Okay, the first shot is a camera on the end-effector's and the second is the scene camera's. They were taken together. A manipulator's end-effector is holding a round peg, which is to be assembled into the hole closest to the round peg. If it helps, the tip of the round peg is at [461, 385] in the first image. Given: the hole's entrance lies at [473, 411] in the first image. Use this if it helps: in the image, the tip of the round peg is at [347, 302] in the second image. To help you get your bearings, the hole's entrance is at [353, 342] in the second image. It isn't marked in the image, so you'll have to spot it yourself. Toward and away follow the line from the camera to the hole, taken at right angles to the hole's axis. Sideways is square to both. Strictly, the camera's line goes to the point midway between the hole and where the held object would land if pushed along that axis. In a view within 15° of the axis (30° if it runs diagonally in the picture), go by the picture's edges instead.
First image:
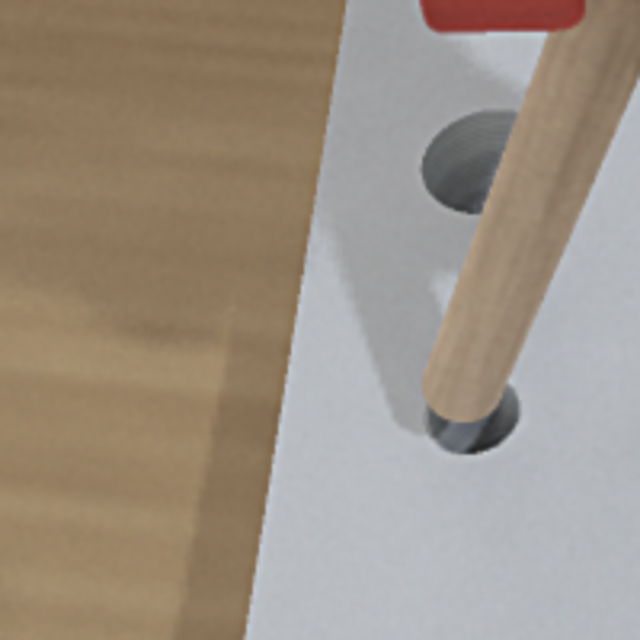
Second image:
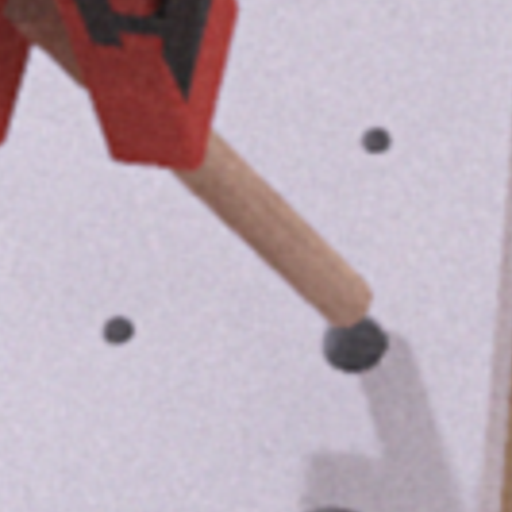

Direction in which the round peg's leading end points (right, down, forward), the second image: [0.27, 0.40, 0.88]
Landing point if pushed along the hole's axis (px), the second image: [353, 328]
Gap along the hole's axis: 5.4 mm
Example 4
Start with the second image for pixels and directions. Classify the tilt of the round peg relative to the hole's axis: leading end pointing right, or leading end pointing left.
Right
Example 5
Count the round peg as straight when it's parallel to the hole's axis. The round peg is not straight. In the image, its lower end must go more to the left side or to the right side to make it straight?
left
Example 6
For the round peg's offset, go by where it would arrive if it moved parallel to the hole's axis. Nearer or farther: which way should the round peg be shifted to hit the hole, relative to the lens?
Nearer
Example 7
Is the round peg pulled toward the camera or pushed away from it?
pushed
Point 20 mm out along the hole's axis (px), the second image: [326, 240]
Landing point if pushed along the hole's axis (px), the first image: [474, 431]
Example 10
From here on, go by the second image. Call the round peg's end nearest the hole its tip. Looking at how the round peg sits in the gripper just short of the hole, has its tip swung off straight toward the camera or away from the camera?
Its tip has swung 7.7° toward the camera.
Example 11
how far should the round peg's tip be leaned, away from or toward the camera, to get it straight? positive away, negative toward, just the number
+7.7°
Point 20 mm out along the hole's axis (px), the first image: [422, 222]
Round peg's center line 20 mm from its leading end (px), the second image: [235, 193]
